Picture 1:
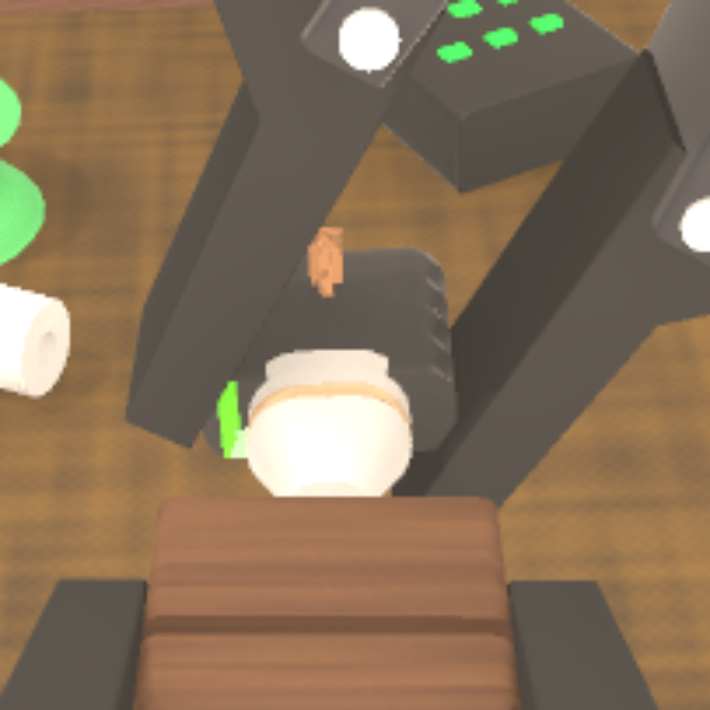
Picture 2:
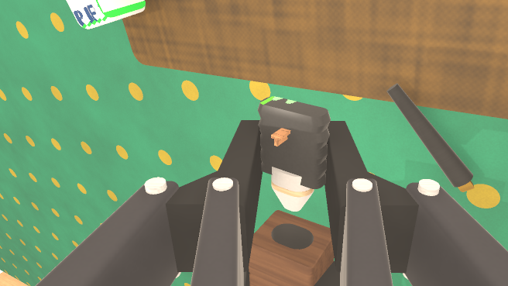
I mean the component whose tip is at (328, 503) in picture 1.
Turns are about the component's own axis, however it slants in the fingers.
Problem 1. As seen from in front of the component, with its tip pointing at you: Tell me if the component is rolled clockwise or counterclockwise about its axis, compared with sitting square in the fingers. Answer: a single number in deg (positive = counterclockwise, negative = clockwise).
+32

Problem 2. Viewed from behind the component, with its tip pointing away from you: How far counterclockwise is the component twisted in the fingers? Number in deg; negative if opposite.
-32

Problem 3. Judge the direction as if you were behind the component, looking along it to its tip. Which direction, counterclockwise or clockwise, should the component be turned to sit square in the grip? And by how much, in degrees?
counterclockwise, 32°
